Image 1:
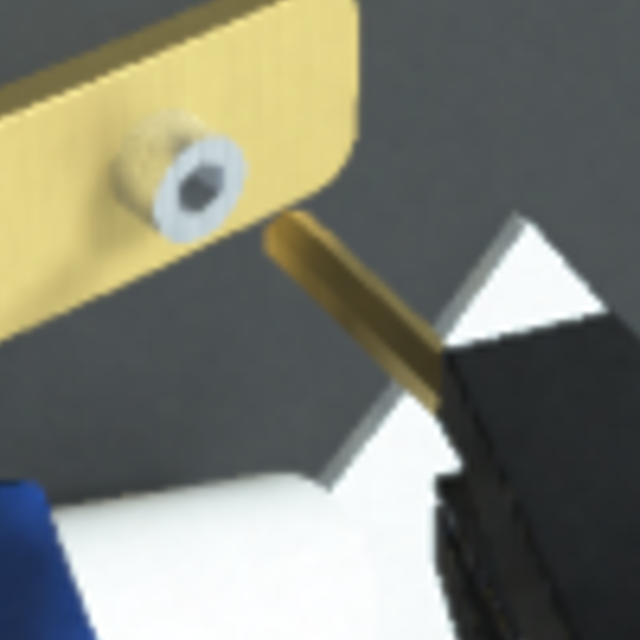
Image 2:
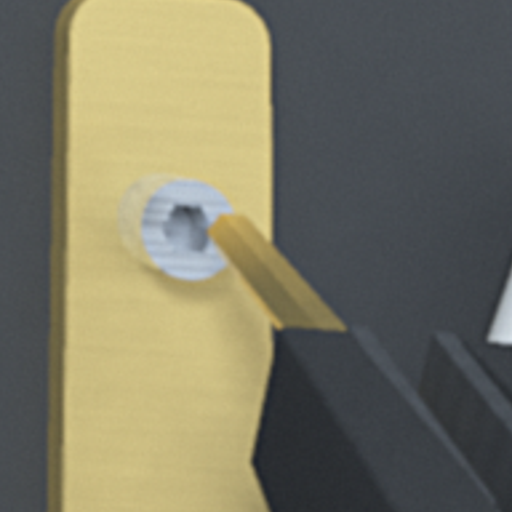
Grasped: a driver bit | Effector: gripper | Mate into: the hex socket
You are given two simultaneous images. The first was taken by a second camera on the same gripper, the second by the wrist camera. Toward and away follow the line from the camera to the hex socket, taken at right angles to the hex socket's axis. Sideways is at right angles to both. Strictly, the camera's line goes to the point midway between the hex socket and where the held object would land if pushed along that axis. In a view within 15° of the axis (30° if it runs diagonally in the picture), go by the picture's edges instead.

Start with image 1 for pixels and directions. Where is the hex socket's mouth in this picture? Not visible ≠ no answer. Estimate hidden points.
(200, 190)

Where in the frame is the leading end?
(286, 231)

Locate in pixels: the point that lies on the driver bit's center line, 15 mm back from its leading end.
(359, 302)

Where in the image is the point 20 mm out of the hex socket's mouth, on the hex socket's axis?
(336, 282)

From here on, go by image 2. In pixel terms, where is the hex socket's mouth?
(189, 229)

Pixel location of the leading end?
(230, 232)

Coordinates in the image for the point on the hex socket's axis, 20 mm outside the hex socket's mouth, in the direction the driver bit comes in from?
(274, 256)

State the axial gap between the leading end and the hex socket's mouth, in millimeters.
11.5

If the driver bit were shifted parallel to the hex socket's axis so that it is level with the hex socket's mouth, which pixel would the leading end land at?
(184, 218)

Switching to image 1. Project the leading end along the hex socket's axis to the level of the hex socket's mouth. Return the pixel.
(210, 180)

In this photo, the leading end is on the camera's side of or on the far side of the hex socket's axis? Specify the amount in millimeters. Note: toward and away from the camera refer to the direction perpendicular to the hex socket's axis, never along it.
0.4 mm to the far side

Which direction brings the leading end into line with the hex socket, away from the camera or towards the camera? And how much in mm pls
0.4 mm towards

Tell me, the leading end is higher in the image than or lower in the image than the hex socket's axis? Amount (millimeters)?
1.3 mm higher

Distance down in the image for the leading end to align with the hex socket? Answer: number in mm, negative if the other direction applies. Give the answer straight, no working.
1.3

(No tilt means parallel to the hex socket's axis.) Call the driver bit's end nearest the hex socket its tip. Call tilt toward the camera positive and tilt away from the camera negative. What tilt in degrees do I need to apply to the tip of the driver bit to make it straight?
+15°

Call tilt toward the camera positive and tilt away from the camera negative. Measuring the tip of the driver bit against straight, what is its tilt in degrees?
-15°

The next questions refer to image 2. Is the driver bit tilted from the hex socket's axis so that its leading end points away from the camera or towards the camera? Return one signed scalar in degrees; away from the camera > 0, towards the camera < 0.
3

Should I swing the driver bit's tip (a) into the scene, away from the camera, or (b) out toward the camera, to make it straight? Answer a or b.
b

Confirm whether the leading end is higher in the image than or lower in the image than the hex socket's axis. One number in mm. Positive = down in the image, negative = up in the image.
-1.0

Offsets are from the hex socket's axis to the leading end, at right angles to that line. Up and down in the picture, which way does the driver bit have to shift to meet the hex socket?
Down
